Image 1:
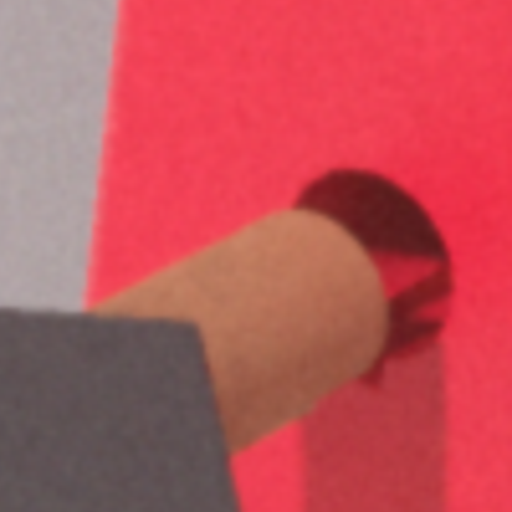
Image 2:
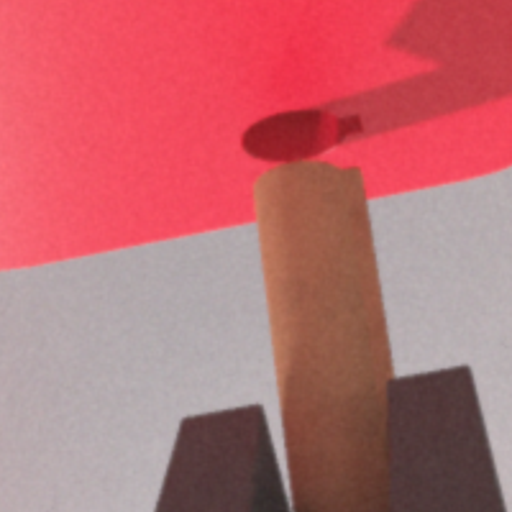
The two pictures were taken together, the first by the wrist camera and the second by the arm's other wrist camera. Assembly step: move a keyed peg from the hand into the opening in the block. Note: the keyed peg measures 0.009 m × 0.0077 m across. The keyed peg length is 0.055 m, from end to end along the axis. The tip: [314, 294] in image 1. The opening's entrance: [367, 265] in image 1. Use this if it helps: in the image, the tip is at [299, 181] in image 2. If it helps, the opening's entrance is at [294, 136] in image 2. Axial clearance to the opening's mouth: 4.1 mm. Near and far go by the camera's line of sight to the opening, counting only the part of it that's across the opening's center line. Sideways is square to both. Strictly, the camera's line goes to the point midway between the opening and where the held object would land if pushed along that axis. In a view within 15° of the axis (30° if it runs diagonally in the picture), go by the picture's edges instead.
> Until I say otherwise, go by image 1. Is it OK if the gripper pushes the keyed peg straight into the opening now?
Yes. It's lined up and straight, so guide it straight in.
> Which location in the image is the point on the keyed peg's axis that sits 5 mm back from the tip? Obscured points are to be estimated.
[246, 331]
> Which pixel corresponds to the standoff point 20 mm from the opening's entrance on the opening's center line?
[84, 423]
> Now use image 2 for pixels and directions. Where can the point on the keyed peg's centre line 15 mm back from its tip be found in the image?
[323, 352]
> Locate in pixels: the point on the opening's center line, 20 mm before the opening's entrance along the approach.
[326, 363]
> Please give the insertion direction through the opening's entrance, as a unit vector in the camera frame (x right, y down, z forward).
[-0.14, -0.88, 0.45]
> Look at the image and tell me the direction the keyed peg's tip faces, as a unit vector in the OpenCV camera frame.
[-0.14, -0.88, 0.45]
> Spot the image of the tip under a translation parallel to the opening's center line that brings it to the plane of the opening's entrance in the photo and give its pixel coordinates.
[293, 136]
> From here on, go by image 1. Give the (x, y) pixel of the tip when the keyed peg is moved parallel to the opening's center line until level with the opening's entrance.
[368, 264]
